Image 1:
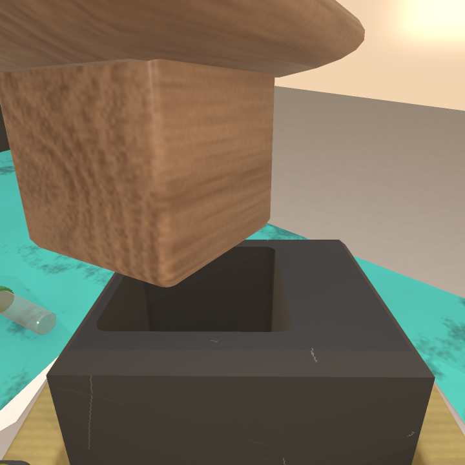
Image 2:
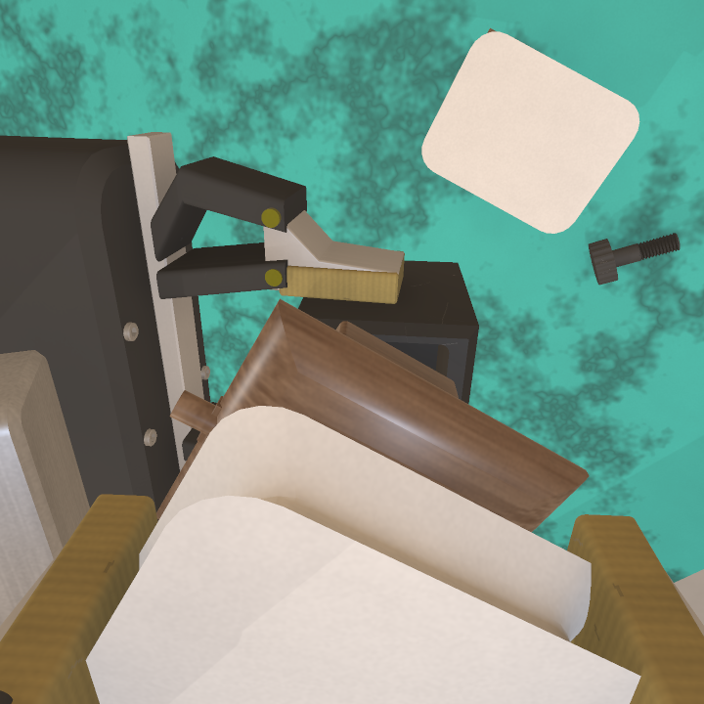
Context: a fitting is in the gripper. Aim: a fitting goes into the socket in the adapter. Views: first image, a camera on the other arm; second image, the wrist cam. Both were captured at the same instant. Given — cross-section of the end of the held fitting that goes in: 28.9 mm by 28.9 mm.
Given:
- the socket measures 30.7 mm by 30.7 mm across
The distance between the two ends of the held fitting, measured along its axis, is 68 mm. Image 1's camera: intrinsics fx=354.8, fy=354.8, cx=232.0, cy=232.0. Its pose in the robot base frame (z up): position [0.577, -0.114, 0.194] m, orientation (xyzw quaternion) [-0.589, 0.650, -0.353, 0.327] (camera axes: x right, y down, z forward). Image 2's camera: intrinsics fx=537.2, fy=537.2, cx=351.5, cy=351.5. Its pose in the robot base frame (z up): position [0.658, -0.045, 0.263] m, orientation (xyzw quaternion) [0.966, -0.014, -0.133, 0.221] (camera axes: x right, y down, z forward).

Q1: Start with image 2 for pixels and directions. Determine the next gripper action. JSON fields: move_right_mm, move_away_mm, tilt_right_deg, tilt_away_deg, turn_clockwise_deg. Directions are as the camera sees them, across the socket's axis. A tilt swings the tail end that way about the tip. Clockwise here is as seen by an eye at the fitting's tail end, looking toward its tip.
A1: {"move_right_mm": 3.7, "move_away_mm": 6.3, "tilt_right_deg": -2, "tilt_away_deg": 0, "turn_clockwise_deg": -30}
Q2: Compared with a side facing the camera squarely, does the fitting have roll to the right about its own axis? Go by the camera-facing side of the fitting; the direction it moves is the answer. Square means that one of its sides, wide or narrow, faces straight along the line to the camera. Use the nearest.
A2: Yes
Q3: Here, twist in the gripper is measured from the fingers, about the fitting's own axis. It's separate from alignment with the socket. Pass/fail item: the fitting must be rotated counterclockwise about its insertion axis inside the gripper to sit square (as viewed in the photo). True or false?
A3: True
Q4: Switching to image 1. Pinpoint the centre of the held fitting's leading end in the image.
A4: (159, 234)
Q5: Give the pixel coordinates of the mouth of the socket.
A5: (201, 280)
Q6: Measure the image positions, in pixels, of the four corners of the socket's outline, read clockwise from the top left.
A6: (141, 246), (274, 246), (293, 332), (91, 331)
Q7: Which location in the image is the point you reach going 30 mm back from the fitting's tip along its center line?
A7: (143, 35)
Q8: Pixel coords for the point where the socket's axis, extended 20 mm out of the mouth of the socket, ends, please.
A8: (196, 177)
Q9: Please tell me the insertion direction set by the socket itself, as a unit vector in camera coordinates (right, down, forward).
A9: [0.01, 0.93, 0.38]
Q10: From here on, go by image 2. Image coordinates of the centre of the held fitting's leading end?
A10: (366, 397)
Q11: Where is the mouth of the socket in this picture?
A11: (381, 397)
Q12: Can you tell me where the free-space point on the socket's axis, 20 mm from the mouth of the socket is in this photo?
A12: (379, 445)
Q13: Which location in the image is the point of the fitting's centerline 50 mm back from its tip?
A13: (360, 581)
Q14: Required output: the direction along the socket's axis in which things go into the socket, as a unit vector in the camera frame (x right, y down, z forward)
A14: [0.08, -0.45, 0.89]
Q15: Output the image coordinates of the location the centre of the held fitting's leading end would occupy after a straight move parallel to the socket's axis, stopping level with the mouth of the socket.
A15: (368, 374)
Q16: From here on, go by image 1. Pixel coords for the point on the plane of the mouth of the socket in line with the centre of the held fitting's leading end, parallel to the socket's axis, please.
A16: (164, 289)
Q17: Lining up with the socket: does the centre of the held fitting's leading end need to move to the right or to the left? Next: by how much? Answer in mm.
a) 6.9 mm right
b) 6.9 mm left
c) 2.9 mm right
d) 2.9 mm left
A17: a
